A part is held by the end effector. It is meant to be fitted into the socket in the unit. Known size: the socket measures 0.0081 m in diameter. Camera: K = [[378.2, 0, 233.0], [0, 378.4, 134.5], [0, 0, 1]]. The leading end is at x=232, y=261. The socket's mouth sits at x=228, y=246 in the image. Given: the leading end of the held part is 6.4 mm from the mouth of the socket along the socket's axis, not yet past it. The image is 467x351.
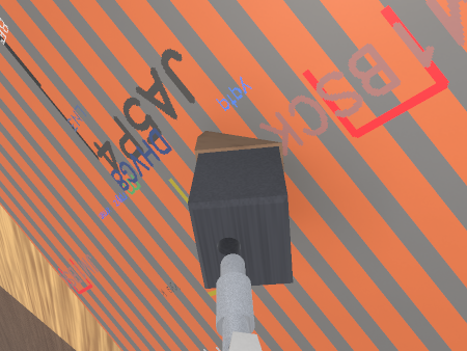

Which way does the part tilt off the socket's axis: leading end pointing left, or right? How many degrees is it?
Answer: left, 3 degrees
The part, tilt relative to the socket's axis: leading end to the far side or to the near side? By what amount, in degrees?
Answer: near side, 1 degree
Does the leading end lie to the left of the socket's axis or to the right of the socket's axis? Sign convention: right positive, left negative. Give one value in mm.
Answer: 1
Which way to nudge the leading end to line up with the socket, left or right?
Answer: left
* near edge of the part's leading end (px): x=232, y=253
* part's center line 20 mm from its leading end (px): x=234, y=315
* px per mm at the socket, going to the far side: 2.3
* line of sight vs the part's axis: 46 degrees
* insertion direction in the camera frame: [0.02, -0.44, 0.90]
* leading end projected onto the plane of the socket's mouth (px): x=233, y=247
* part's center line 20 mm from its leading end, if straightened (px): x=230, y=314
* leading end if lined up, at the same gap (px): x=228, y=260
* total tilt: 3 degrees
